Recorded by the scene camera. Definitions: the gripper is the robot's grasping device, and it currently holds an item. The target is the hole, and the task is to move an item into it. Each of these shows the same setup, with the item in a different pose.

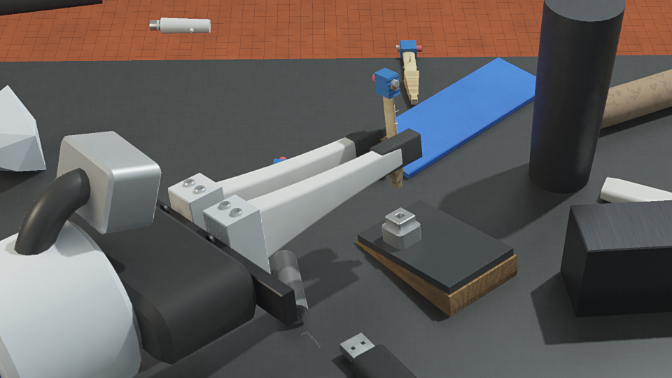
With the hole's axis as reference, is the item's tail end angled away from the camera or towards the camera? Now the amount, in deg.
0°
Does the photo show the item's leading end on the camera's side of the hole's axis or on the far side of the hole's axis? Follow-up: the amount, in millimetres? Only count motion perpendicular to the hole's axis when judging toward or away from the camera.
0.0 mm
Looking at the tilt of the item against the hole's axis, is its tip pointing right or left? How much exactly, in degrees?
0°
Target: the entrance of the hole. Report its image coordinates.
x=400, y=215

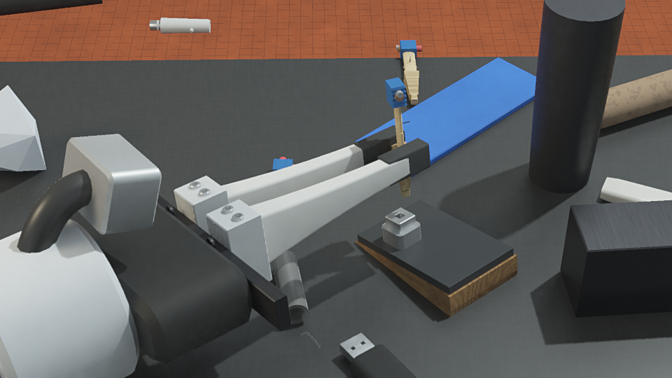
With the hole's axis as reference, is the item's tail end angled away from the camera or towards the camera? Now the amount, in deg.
0°
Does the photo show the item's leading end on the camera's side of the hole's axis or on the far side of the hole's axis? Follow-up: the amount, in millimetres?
far side, 3.0 mm
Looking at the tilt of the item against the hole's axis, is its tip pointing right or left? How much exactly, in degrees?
0°
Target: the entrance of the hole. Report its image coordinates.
x=400, y=215

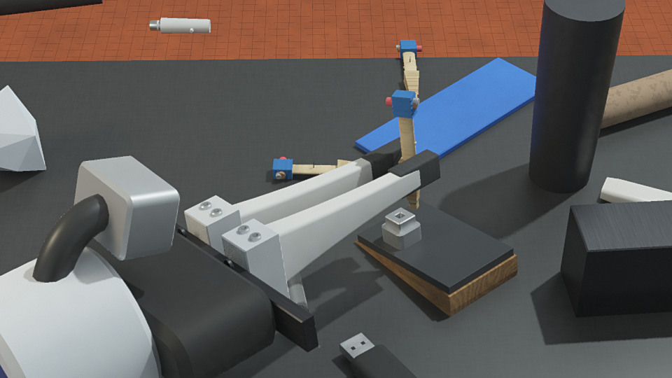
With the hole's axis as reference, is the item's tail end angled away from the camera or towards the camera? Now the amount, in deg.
0°
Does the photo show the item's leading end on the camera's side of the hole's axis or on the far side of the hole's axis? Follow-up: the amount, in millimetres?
camera's side, 7.8 mm
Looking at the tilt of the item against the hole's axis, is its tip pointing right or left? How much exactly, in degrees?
0°
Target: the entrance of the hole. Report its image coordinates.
x=400, y=215

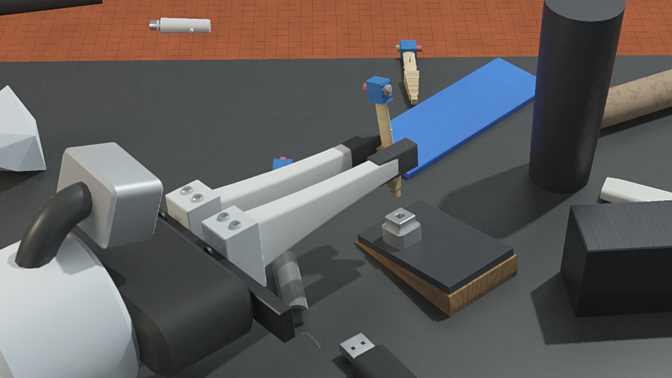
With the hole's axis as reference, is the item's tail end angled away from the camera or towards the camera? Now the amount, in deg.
away, 4°
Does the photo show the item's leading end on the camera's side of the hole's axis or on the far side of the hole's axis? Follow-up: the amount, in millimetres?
camera's side, 0.7 mm
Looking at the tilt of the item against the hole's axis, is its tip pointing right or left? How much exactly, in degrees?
right, 3°
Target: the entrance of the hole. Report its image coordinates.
x=400, y=215

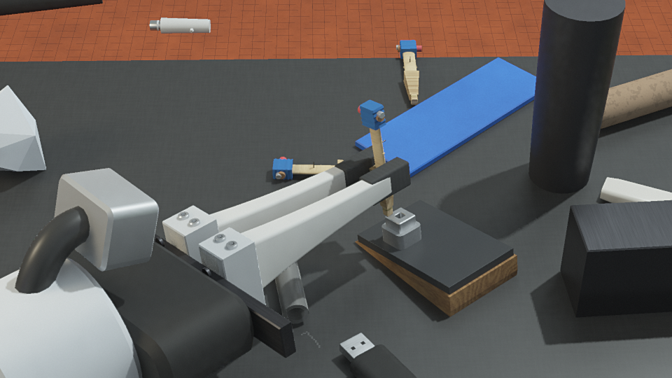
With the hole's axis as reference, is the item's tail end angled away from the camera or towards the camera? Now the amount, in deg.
towards, 1°
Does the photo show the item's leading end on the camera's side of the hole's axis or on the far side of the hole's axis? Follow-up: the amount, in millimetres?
far side, 2.2 mm
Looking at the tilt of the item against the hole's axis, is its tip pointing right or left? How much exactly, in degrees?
right, 3°
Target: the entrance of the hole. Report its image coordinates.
x=400, y=215

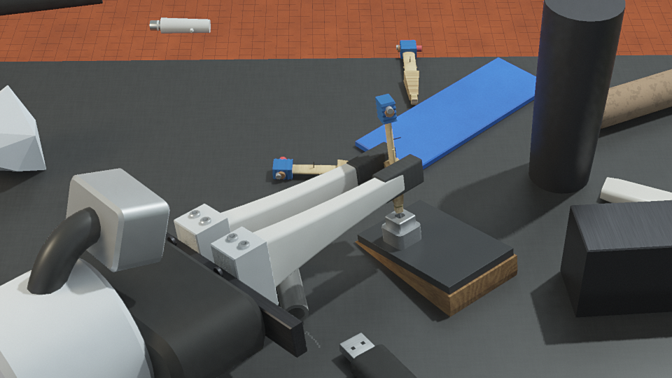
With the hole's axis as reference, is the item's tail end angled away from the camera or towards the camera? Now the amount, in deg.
away, 2°
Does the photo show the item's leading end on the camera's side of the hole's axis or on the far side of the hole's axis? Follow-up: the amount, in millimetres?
far side, 1.1 mm
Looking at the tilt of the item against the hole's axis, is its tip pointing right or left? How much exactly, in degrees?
right, 1°
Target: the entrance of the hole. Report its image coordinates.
x=400, y=215

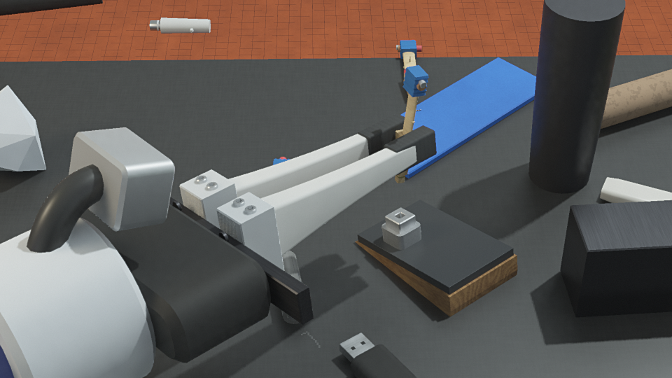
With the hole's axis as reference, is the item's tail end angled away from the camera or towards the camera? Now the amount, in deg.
towards, 5°
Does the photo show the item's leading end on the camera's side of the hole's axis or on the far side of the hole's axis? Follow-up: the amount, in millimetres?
camera's side, 1.6 mm
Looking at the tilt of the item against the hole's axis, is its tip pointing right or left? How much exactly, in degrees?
left, 12°
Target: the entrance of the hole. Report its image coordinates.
x=400, y=215

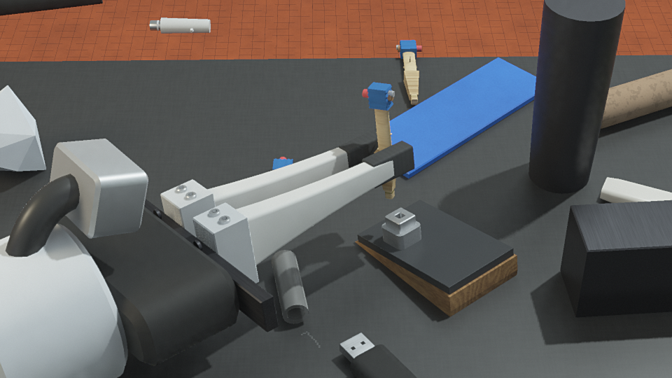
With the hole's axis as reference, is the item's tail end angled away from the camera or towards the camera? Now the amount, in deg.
0°
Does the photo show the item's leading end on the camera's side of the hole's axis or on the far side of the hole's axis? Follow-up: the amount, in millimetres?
far side, 7.9 mm
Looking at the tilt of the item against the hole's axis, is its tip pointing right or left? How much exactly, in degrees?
0°
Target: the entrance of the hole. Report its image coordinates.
x=400, y=215
